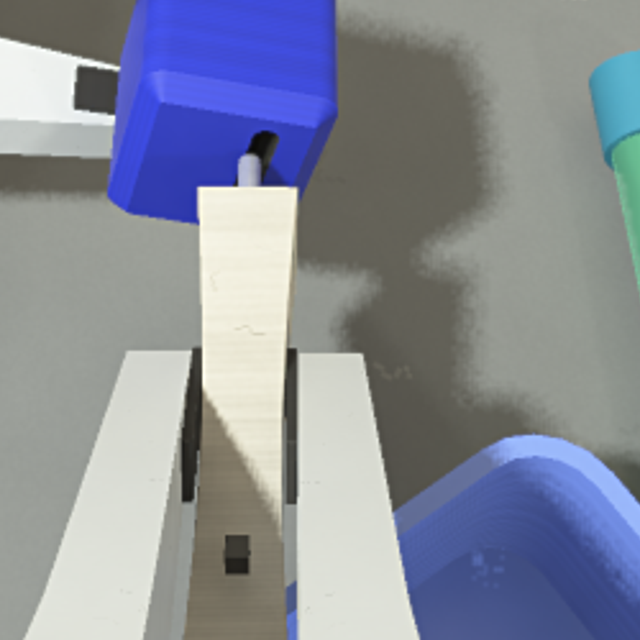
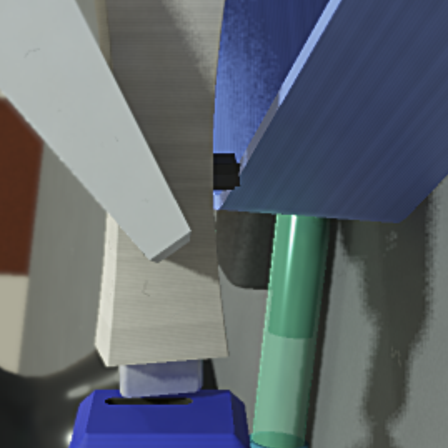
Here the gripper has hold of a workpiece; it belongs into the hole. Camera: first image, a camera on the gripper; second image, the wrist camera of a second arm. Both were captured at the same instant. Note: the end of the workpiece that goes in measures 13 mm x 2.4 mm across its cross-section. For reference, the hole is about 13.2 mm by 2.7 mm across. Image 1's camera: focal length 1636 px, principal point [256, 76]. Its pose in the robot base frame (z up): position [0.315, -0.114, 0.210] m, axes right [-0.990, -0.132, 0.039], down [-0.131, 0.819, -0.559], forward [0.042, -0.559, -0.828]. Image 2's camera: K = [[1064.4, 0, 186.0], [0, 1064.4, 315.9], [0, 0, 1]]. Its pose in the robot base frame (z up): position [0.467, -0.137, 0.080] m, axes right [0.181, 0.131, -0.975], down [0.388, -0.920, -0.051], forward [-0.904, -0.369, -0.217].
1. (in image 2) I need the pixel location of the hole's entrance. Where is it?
[148, 401]
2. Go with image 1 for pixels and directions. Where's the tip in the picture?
[250, 187]
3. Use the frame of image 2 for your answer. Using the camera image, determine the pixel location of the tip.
[161, 392]
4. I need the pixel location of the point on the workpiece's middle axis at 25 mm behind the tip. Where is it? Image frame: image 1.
[244, 380]
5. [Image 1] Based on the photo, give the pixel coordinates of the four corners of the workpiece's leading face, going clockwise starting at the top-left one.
[239, 155], [260, 155], [260, 218], [240, 218]
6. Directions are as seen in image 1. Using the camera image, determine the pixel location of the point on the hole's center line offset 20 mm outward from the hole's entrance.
[250, 317]
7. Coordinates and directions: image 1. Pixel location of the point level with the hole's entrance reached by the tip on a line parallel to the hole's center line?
[250, 177]
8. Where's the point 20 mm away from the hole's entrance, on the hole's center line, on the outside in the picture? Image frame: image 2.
[147, 276]
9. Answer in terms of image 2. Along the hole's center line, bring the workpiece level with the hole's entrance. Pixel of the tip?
[161, 401]
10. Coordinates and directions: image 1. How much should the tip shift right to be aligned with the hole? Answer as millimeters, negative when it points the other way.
0.4
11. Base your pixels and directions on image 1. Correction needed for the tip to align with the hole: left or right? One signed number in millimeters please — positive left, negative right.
-0.4
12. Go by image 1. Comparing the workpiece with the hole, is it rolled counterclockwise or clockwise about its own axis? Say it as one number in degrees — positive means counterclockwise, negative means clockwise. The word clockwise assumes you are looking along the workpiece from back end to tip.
14
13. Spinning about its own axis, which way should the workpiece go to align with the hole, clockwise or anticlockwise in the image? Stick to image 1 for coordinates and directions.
It should go clockwise.
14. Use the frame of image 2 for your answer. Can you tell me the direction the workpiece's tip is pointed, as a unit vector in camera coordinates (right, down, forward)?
[0.00, 0.96, 0.29]
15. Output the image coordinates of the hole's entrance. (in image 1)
[254, 167]
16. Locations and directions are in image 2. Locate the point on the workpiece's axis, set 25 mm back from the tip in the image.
[160, 233]
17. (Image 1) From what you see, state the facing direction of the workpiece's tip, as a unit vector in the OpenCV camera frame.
[0.02, -0.76, 0.65]
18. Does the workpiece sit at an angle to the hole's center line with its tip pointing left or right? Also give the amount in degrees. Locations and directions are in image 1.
0°
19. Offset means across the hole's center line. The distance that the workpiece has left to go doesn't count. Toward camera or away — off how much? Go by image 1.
1.9 mm away from the camera.
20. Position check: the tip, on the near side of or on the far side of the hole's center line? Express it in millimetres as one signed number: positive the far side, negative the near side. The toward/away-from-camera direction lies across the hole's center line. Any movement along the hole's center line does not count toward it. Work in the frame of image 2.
-0.1
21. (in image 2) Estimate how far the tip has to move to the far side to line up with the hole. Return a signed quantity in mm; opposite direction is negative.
0.1
